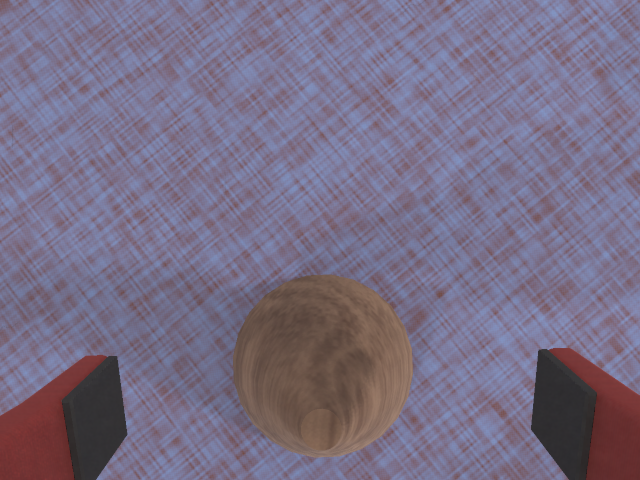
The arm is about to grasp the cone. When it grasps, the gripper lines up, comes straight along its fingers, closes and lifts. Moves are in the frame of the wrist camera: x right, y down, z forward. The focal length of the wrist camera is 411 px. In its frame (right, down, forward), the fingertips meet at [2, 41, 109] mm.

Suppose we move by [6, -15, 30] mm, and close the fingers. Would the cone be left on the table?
Yes

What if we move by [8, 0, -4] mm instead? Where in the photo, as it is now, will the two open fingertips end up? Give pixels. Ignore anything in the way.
[148, 401] and [575, 395]

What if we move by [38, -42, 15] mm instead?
[272, 237] and [633, 230]

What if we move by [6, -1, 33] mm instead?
[185, 356] and [500, 352]

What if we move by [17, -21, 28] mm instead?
[213, 301] and [539, 296]
